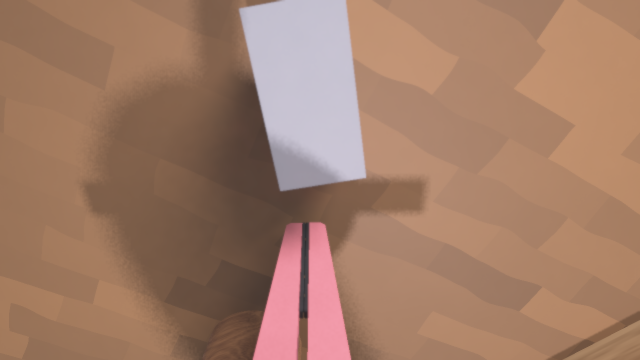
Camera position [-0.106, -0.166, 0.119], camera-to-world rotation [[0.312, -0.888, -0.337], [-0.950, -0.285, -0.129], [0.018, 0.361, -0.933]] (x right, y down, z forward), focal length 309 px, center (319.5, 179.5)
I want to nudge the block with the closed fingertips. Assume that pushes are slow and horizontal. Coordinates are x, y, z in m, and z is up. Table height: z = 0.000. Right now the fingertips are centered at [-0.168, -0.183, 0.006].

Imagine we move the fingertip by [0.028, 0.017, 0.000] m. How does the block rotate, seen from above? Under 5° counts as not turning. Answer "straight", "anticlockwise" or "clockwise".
clockwise
